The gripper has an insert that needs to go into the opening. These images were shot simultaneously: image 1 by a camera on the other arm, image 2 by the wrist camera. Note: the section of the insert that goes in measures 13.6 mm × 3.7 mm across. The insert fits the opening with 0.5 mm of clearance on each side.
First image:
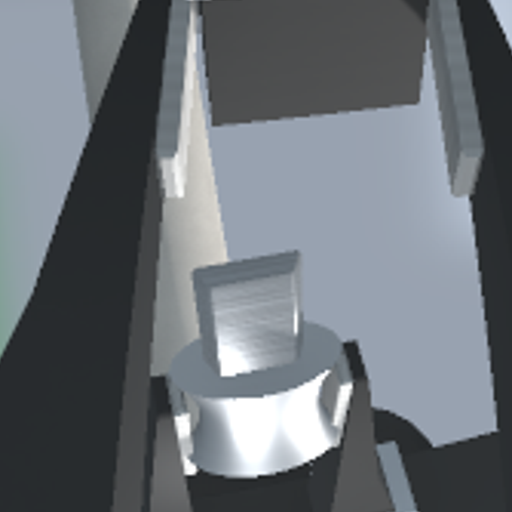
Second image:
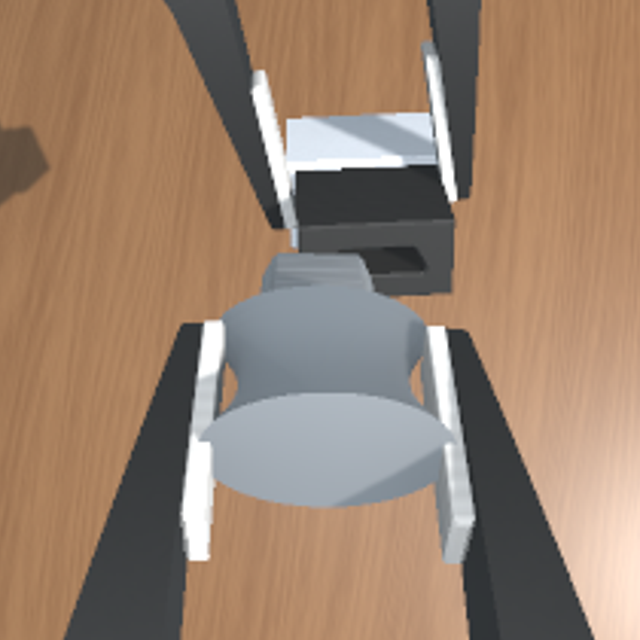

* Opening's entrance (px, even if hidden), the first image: (307, 77)
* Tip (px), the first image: (248, 269)
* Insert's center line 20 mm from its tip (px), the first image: (256, 367)
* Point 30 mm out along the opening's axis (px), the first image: (305, 239)
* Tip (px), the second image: (317, 266)
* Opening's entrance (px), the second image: (377, 262)
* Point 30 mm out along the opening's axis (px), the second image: (396, 391)
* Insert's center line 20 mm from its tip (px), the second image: (321, 348)
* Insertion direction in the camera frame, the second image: [-0.03, -0.61, 0.79]
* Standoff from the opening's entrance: 1.9 cm
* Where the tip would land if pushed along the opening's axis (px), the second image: (313, 195)
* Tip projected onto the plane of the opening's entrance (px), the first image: (242, 162)
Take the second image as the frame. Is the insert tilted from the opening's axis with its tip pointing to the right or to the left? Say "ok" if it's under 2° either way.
ok
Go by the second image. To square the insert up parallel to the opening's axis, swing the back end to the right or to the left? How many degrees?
0.6° left
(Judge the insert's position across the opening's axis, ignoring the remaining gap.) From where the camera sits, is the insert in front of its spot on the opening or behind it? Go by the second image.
in front
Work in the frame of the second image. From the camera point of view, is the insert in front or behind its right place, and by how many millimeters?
In front, 12 mm
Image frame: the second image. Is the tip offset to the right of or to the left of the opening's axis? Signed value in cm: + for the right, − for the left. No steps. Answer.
-0.8
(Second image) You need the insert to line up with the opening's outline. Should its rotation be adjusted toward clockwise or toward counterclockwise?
It should be adjusted toward counterclockwise.
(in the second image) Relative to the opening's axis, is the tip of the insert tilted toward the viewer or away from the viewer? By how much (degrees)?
6.2° away
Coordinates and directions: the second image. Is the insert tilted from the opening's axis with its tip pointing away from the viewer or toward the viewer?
Away
